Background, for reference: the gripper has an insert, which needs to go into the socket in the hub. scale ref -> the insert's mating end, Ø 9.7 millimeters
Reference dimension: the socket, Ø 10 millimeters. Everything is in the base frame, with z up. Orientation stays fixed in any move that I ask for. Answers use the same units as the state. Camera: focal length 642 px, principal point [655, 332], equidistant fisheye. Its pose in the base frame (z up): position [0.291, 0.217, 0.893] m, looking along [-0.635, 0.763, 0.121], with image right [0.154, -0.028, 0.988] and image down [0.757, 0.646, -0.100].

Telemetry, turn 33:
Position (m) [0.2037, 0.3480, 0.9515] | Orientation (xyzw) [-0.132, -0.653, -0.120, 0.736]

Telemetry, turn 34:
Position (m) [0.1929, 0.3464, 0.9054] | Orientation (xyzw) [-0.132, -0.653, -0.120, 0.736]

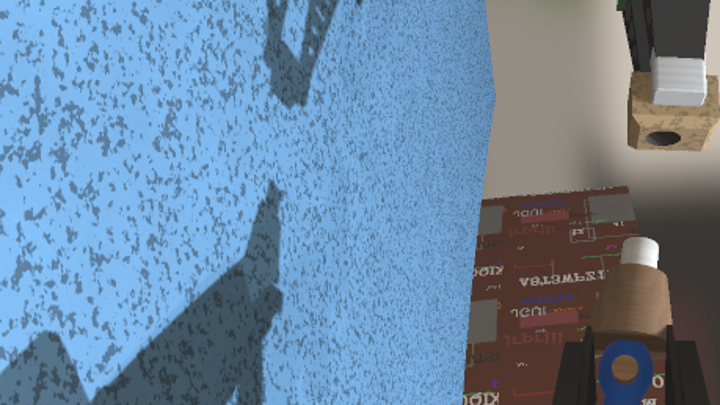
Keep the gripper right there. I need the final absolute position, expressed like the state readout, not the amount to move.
[0.1929, 0.3464, 0.9054]
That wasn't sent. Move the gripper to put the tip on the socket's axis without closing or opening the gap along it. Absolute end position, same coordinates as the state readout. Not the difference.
[0.1950, 0.3441, 0.9116]
